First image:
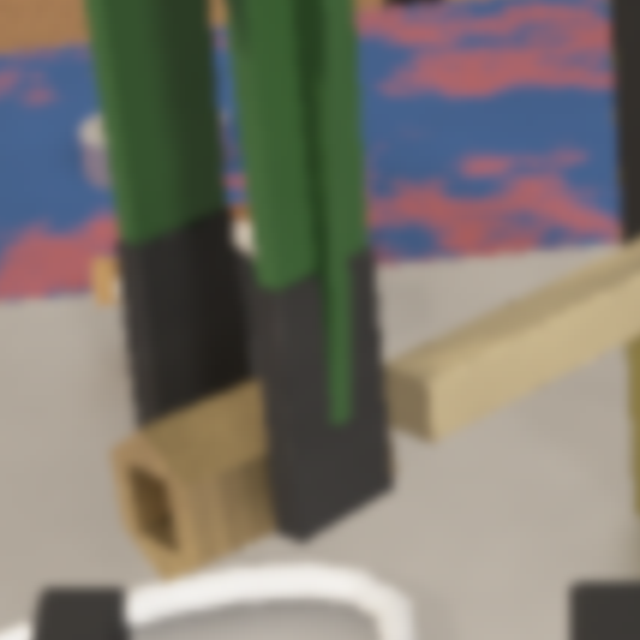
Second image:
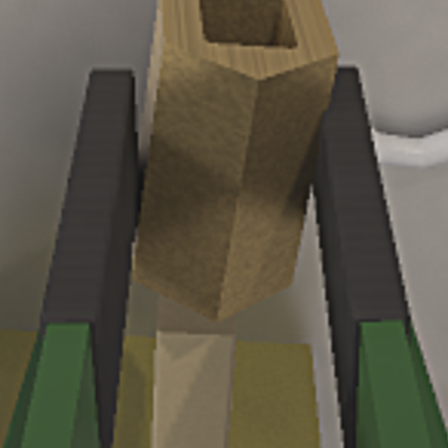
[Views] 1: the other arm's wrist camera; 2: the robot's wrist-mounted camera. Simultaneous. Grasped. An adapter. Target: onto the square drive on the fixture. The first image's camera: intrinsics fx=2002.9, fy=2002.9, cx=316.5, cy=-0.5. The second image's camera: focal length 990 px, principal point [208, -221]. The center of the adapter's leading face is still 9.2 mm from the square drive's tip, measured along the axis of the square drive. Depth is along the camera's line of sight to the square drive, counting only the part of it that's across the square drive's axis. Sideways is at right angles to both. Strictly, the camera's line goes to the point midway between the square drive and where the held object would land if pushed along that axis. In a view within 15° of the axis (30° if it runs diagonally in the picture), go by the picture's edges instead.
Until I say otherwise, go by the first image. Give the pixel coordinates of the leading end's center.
[351, 420]
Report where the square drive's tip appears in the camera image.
[406, 403]
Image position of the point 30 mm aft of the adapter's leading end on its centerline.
[162, 503]
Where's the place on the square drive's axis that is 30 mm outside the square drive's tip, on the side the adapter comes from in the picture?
[236, 489]
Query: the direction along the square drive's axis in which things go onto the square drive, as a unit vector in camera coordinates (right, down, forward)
[0.75, -0.24, 0.62]
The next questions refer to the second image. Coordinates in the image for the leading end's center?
[208, 248]
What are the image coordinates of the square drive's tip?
[197, 300]
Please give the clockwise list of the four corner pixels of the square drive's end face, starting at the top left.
[160, 267], [236, 271], [237, 336], [156, 332]
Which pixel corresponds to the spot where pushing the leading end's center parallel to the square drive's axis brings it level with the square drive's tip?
[204, 307]
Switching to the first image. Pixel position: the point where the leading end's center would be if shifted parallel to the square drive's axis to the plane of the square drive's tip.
[401, 395]
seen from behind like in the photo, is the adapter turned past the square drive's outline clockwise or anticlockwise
anticlockwise
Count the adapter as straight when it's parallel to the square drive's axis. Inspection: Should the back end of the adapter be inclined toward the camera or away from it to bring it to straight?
The back end should be inclined 4° toward the camera.
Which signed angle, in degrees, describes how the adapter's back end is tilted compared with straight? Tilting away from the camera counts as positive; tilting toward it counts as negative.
+4°
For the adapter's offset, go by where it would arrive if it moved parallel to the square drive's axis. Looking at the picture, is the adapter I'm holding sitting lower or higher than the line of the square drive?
higher
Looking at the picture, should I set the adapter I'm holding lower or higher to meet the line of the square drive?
lower
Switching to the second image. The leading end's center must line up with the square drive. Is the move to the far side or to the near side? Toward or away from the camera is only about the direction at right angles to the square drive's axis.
Far side
